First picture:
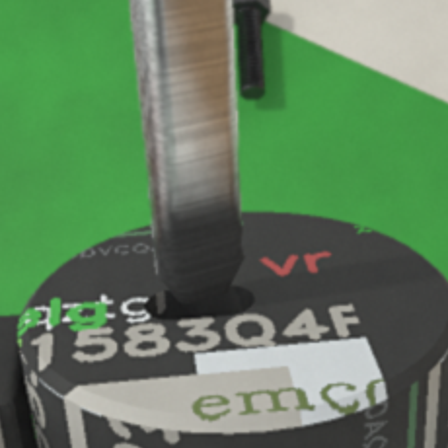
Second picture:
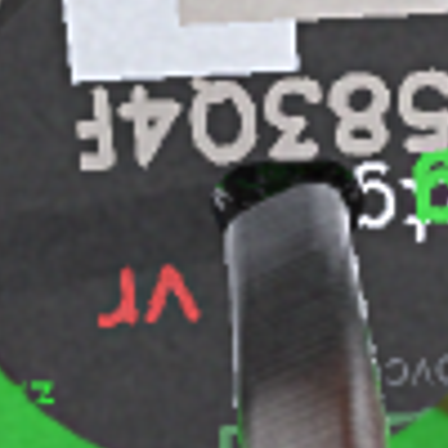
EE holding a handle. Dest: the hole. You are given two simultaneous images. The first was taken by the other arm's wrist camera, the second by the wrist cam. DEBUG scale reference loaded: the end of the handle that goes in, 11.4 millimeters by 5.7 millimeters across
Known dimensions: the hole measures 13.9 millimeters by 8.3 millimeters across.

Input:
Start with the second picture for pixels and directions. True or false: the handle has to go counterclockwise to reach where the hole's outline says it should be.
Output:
False.
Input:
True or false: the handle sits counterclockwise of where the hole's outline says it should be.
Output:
True.
